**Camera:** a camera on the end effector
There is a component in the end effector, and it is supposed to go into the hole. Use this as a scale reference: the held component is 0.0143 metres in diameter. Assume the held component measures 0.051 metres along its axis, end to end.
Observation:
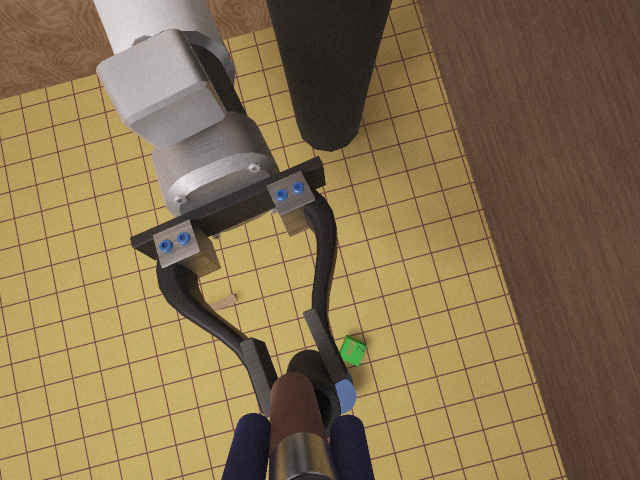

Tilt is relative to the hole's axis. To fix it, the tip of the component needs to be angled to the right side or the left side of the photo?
It needs to be angled to the right side.
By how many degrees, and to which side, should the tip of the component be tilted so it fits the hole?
6° to the right
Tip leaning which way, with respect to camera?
Toward the camera.
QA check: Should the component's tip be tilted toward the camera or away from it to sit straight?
The tip should be tilted 5° away from the camera.
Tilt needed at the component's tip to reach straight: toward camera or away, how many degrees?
Away, 5°
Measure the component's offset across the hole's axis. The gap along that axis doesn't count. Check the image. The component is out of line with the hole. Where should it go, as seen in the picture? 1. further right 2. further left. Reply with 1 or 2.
1
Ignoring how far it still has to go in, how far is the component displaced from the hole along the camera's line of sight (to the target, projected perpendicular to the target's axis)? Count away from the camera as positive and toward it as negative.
-6 mm
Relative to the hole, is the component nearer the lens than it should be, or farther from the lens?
Nearer
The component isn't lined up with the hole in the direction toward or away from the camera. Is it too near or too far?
Too near
